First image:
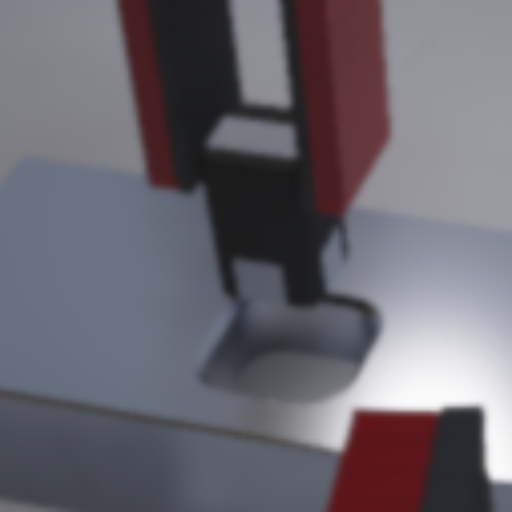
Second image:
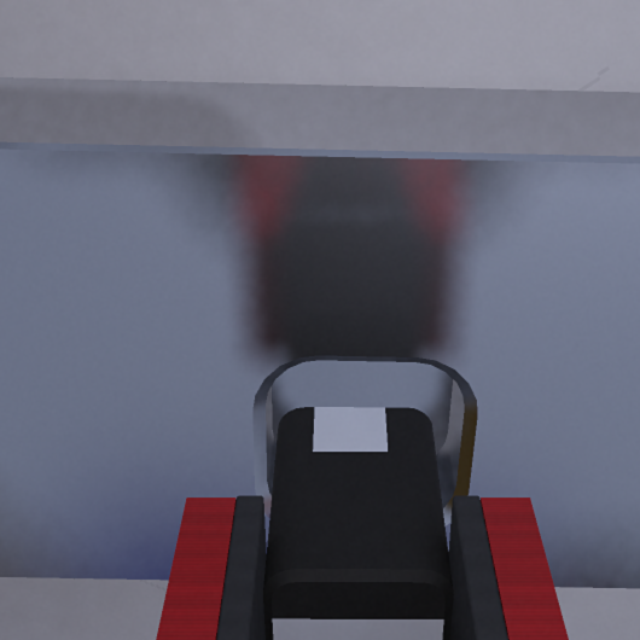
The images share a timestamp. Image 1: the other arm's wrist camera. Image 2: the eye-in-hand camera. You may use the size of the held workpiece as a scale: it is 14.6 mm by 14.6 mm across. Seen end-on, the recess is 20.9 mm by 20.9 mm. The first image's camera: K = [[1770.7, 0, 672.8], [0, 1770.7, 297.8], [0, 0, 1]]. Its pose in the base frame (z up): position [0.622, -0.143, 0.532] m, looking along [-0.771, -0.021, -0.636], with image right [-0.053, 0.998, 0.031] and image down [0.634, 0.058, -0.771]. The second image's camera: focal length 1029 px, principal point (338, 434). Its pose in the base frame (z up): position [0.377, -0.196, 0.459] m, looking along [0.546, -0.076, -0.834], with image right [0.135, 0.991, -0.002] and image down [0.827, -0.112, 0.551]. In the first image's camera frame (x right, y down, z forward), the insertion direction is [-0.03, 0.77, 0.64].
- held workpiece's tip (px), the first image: (286, 273)
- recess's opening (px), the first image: (289, 342)
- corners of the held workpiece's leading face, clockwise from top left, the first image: (258, 237), (348, 250), (316, 310), (223, 296)
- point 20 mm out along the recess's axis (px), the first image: (273, 227)
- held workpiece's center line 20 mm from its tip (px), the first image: (268, 156)
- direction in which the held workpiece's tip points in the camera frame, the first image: [-0.02, 0.75, 0.66]
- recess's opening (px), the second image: (363, 452)
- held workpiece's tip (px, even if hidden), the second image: (354, 465)
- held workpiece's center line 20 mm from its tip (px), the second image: (357, 613)
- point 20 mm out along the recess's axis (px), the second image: (367, 578)
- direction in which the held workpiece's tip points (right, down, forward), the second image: [0.00, -0.57, 0.82]
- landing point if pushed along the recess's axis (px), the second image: (353, 417)
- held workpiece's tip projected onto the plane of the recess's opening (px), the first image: (293, 321)

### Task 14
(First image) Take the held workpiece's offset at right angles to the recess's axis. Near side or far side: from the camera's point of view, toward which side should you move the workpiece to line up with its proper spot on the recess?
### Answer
Near side

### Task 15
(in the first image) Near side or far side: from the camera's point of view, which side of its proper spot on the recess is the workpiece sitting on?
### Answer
Far side

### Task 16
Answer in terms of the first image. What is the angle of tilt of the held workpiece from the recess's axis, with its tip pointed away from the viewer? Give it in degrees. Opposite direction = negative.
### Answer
1

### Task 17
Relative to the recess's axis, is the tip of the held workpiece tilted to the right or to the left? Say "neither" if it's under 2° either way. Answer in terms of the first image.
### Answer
neither

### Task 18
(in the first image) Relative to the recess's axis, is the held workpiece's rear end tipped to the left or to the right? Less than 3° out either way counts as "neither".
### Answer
neither

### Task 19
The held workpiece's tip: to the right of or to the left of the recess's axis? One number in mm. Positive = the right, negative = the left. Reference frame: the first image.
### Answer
0.9

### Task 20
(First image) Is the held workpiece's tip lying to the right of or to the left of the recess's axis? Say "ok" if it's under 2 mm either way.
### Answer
ok

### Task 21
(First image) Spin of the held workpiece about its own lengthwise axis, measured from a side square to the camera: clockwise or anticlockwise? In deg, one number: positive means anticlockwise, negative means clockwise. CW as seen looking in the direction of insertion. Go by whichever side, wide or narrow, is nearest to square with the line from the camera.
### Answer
-26

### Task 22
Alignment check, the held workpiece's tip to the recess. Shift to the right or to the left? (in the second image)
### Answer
right

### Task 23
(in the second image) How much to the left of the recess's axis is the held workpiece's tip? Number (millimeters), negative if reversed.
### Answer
0.9
